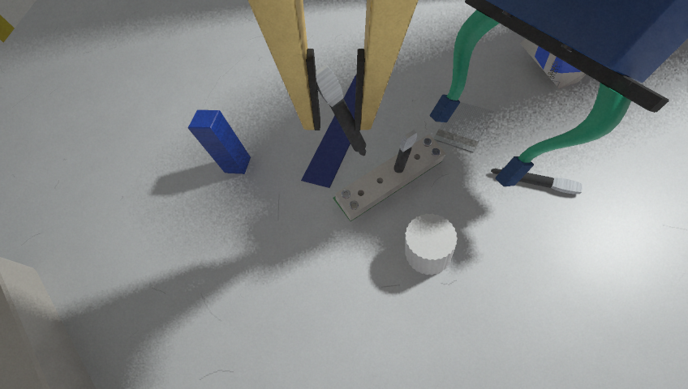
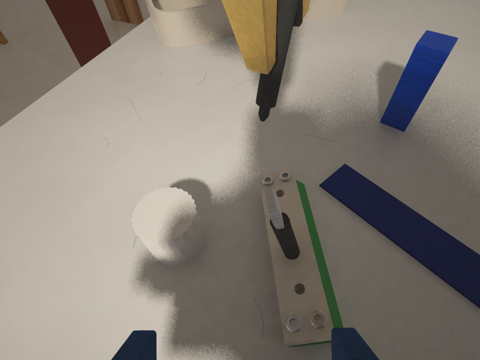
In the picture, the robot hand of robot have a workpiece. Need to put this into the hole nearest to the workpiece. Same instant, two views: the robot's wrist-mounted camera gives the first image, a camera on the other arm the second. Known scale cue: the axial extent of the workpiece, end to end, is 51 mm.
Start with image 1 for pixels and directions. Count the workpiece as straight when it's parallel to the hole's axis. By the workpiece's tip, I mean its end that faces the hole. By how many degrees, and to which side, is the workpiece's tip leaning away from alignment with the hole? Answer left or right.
22 degrees, right

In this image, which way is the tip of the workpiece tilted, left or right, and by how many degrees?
Right, 22 degrees

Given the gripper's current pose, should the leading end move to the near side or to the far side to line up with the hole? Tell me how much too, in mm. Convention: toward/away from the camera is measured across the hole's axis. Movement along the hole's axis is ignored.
3.2 mm to the near side

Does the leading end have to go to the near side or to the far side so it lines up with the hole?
Near side

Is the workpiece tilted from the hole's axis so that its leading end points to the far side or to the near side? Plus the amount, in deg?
14 deg to the near side

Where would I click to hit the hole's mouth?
[360, 192]

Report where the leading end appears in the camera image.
[364, 154]

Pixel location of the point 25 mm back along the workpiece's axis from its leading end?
[345, 119]

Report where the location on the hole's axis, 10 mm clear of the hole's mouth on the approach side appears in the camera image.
[361, 187]

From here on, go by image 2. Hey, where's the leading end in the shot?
[262, 120]

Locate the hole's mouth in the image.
[279, 193]

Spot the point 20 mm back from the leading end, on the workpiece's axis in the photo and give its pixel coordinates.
[274, 59]

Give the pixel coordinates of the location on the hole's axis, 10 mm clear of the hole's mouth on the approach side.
[276, 181]

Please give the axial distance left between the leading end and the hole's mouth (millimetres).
48.8

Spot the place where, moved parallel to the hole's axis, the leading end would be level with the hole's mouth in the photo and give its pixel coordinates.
[285, 195]

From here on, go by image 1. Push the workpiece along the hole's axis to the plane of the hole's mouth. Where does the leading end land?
[361, 188]

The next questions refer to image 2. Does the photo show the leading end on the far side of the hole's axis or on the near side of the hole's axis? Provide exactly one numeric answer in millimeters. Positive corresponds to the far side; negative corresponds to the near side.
-2.2

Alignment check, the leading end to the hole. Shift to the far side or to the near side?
Far side
